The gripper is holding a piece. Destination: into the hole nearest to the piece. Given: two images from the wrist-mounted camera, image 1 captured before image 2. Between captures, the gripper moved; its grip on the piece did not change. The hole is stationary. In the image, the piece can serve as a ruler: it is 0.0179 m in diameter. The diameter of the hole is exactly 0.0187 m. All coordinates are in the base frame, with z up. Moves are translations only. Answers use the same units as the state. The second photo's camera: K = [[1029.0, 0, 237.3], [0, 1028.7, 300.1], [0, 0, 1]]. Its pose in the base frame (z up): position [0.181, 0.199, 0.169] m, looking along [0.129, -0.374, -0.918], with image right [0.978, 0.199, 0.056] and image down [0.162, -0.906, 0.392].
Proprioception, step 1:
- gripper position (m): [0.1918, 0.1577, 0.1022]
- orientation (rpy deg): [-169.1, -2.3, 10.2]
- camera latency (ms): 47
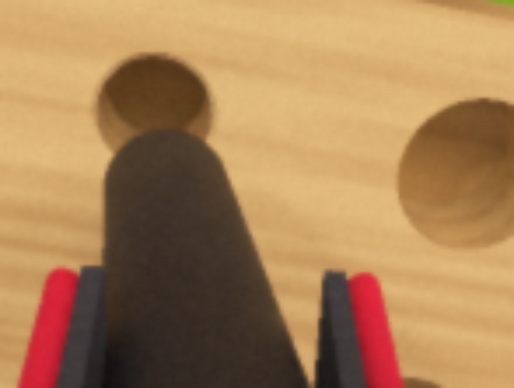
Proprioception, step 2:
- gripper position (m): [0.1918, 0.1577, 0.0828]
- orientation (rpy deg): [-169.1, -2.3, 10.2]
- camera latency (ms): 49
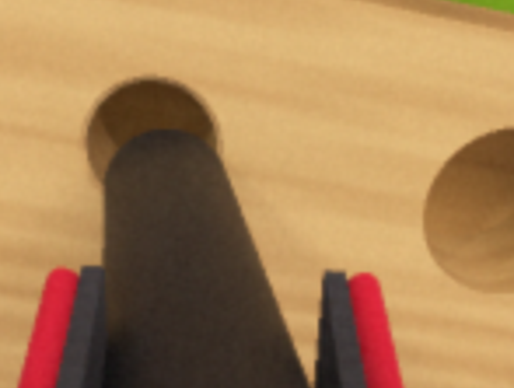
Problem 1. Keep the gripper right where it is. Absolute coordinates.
[0.1918, 0.1577, 0.0828]

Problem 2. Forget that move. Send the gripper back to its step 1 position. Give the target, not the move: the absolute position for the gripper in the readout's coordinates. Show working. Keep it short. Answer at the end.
Now at [0.1918, 0.1577, 0.0828]
Move by [0.0000, 0.0000, 0.0194]
x: 0.1918 + 0.0000 = 0.1918
y: 0.1577 + 0.0000 = 0.1577
z: 0.0828 + 0.0194 = 0.1022
Answer: [0.1918, 0.1577, 0.1022]
